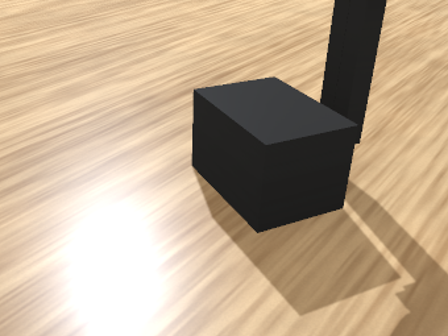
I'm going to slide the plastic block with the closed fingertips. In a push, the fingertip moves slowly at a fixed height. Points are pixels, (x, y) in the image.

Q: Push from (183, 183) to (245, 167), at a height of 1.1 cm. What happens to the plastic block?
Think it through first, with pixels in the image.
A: In the image, it goes mostly right.
The center of mass is at (266, 147). Projected to the push's height, it's at (265, 163).
The push's line passes through the center of mass.
Pushing right, through the center of mass, slides it with almost no turn.
Answer: It slides along with almost no turn.
